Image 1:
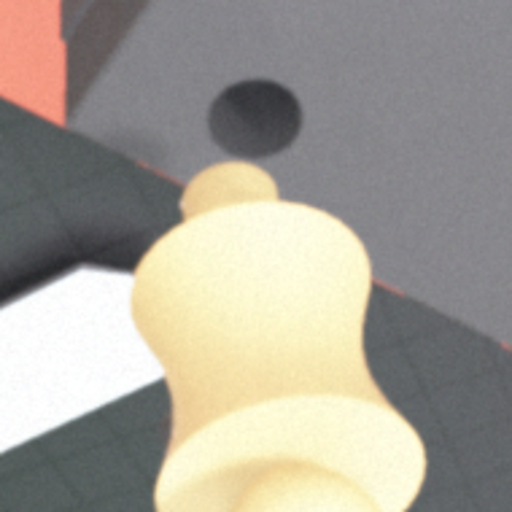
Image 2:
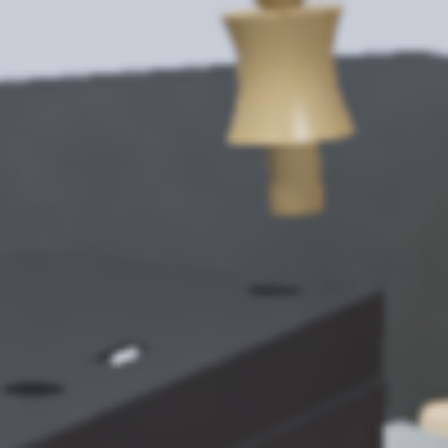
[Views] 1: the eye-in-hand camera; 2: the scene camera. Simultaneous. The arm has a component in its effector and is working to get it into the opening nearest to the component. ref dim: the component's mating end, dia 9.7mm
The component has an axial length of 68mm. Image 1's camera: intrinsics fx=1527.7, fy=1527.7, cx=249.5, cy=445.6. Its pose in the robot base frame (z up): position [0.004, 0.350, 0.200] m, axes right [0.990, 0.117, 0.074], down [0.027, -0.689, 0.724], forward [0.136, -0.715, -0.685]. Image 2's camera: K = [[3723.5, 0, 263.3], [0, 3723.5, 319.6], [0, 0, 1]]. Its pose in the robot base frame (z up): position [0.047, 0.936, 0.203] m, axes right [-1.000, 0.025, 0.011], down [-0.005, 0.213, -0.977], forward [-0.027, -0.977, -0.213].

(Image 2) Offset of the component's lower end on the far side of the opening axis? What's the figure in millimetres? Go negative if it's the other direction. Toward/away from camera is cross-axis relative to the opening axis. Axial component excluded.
-1

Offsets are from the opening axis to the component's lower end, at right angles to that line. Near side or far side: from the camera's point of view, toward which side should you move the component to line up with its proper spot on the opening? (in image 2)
Far side

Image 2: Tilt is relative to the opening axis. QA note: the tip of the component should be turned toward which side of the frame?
Left

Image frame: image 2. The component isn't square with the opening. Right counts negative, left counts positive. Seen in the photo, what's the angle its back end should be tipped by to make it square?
-5.0°

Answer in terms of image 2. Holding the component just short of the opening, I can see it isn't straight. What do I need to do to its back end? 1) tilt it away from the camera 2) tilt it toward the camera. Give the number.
2
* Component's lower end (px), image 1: [228, 198]
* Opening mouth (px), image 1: [254, 120]
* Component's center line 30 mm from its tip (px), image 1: [276, 419]
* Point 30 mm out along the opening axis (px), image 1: [278, 301]
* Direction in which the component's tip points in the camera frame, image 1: [-0.15, -0.76, 0.63]
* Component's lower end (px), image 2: [297, 211]
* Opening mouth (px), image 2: [274, 290]
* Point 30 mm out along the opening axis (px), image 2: [276, 131]
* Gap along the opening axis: 15 mm
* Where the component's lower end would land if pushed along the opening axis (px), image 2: [296, 291]
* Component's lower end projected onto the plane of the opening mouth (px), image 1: [219, 112]

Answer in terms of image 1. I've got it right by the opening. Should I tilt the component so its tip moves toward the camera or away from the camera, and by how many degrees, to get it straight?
Tip away from the camera, 4.4°

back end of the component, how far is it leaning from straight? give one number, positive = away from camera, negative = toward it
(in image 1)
+4.4°

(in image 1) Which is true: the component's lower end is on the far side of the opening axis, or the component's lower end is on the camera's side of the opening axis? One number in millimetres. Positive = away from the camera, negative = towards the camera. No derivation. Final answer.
-2

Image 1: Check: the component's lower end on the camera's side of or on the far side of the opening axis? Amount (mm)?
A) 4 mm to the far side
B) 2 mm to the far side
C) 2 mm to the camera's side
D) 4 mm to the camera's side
C
